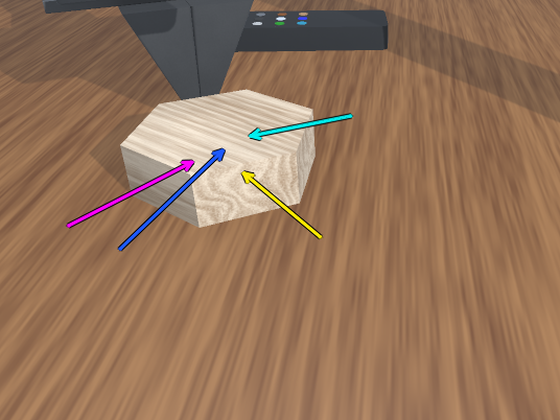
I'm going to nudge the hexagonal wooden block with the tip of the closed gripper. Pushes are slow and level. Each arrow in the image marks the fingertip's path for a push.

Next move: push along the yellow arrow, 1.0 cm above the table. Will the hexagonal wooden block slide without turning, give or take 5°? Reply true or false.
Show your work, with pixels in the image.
The push goes from [320, 237] to [243, 173].
In the image, it goes mostly left.
The center of mass is at [225, 150]. Projected to the push's height, it's at [226, 156].
The push's line passes through the center of mass.
Pushing left, through the center of mass, slides it with almost no turn.
Answer: true
